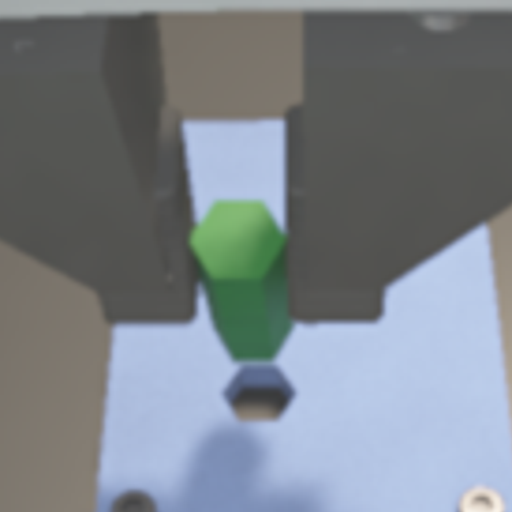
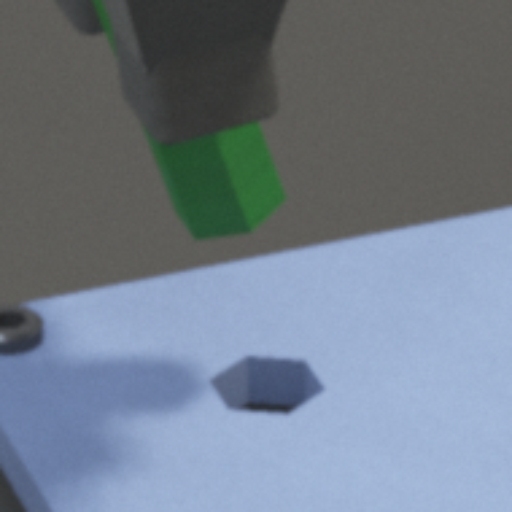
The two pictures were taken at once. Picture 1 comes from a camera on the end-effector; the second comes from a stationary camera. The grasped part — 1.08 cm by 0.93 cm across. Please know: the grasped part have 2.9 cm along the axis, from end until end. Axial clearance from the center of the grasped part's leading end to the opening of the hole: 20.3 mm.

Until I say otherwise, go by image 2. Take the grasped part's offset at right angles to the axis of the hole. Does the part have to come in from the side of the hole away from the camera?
No
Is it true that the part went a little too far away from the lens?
No
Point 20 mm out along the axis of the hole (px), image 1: (253, 312)
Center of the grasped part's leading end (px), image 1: (253, 328)
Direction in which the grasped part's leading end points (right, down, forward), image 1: [0.01, 0.36, 0.93]
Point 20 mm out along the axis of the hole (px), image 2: (260, 202)
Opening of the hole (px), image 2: (267, 384)
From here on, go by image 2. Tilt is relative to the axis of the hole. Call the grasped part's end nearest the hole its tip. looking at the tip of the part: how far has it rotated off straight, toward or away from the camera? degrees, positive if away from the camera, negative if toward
+5°
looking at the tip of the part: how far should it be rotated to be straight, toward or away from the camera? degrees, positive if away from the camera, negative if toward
-5°
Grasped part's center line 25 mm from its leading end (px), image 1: (240, 253)
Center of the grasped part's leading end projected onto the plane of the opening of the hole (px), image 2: (238, 391)
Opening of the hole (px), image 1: (259, 393)
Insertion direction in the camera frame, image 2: [-0.06, 0.80, 0.59]
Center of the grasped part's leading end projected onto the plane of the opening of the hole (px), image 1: (259, 410)
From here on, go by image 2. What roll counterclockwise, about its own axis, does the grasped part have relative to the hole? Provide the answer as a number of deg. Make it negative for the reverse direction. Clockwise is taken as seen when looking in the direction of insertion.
0
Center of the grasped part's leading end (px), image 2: (231, 206)
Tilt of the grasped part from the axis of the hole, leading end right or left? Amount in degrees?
Right, 15 degrees
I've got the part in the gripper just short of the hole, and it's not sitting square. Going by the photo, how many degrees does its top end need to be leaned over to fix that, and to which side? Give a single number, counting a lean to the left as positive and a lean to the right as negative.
-15°
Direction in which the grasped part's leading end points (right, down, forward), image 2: [0.19, 0.72, 0.67]
